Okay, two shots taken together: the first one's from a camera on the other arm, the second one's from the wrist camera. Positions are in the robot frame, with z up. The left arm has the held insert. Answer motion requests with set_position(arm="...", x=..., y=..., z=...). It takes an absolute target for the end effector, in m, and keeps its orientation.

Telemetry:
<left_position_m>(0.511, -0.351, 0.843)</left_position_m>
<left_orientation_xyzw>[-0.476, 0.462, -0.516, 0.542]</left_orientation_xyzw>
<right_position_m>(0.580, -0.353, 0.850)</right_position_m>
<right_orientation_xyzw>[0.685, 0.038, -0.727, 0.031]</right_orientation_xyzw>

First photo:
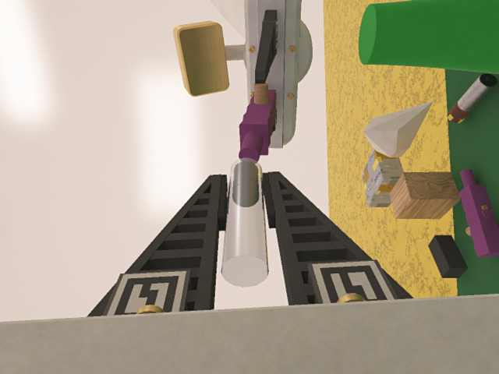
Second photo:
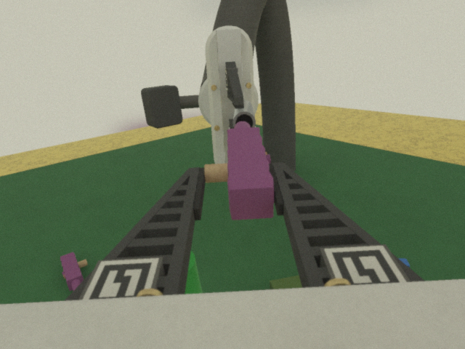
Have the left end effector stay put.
set_position(arm="left", x=0.511, y=-0.351, z=0.843)

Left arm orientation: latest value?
[-0.476, 0.462, -0.516, 0.542]
